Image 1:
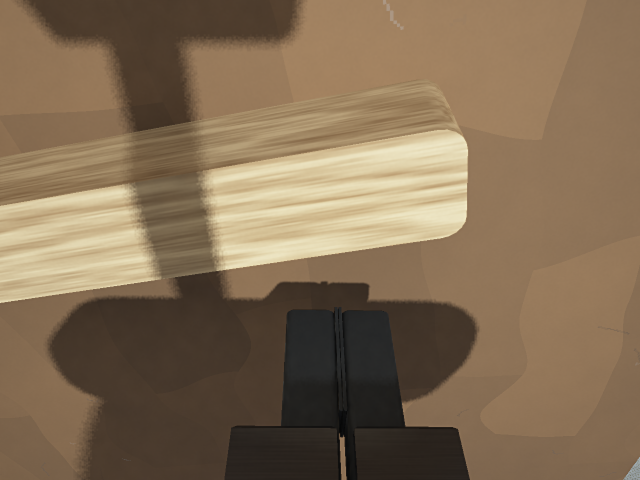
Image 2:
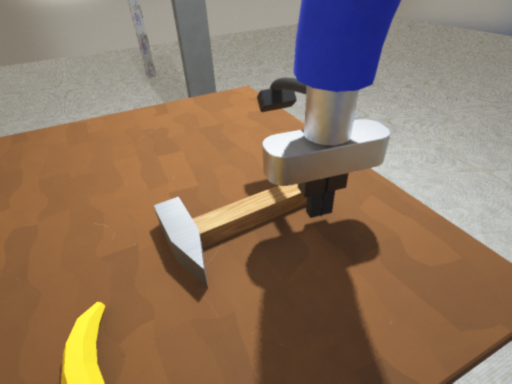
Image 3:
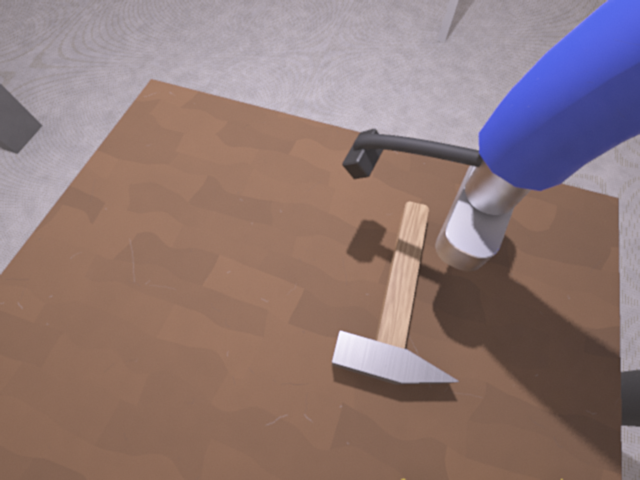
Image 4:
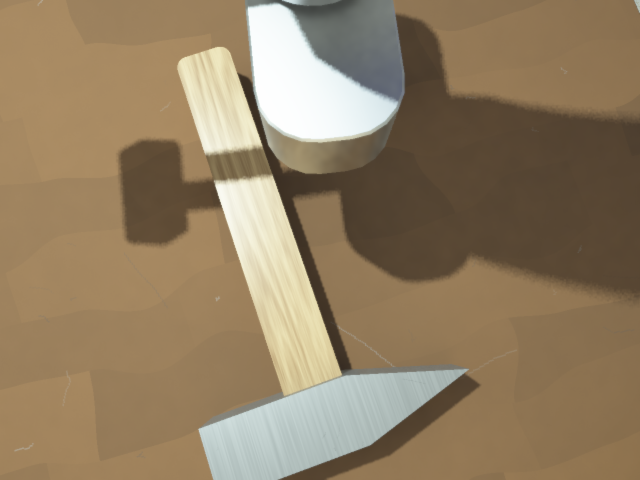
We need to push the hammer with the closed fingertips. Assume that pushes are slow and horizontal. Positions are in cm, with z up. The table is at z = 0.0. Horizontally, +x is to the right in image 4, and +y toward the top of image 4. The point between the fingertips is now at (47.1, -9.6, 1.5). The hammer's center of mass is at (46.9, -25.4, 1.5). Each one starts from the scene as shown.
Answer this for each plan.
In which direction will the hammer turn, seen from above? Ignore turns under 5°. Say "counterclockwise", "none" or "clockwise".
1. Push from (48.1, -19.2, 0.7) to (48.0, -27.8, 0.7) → clockwise
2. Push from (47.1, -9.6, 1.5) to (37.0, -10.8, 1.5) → counterclockwise
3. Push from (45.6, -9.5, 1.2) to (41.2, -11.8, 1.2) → counterclockwise
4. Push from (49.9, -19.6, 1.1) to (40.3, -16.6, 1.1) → counterclockwise
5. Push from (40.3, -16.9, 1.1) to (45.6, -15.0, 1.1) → clockwise
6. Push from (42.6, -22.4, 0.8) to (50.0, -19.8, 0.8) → clockwise
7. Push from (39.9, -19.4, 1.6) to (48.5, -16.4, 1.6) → clockwise
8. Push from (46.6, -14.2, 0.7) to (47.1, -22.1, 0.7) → counterclockwise
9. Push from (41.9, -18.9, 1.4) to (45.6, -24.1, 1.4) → clockwise
